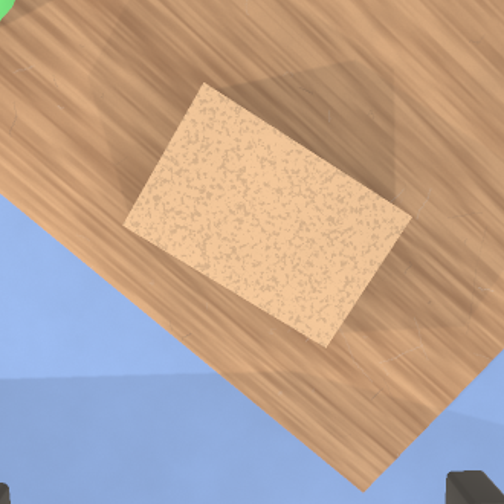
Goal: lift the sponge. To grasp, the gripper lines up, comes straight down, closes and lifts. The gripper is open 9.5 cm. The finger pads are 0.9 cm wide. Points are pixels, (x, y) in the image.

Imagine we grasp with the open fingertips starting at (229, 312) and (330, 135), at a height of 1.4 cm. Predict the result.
It's held firmly, and lifts cleanly.
